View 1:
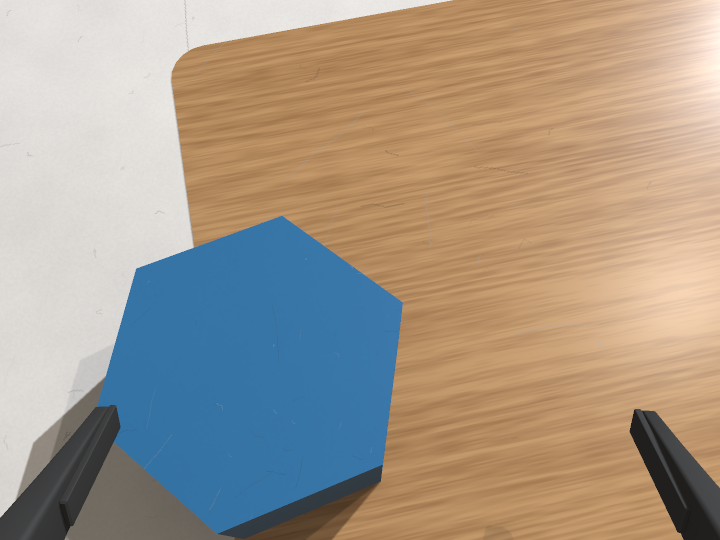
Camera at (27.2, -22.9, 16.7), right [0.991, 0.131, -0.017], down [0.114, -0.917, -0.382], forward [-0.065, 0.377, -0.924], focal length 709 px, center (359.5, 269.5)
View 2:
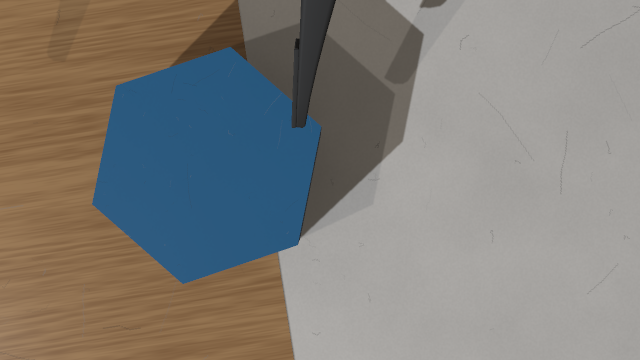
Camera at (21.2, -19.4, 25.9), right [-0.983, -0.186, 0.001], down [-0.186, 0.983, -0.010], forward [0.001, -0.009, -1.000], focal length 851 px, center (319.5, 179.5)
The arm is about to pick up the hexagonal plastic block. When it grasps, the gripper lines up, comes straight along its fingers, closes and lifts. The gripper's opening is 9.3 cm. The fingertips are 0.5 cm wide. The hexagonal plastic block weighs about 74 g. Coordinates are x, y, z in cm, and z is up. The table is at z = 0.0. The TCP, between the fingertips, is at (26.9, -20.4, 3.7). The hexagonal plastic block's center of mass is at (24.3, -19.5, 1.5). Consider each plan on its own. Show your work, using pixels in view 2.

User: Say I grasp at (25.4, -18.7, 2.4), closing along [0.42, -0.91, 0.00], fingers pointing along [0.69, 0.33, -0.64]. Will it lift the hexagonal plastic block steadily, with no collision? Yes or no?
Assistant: Open fingertips: (122, 23) and (205, 350)
Their height above the table: 2.4 cm
Way in: clear.
The fingers overlap it by 1.1 cm from their tips.
Width at the pads: 5.7 cm
Once gripped, the pads press on it head-on.
Weight: about 74 g
Center of mass: (213, 166)
The pads can hold that.
Answer: Yes

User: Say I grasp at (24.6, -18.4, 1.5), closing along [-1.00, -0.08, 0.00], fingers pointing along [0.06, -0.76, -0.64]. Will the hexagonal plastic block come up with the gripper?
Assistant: Open fingertips: (36, 185) and (358, 220)
Their height above the table: 1.5 cm
Way in: clear.
The fingers overlap it by 2.6 cm from their tips.
Width at the pads: 5.6 cm
Once gripped, the pads press on it head-on.
Weight: about 74 g
Center of mass: (213, 166)
The pads can hold that.
Answer: Yes.
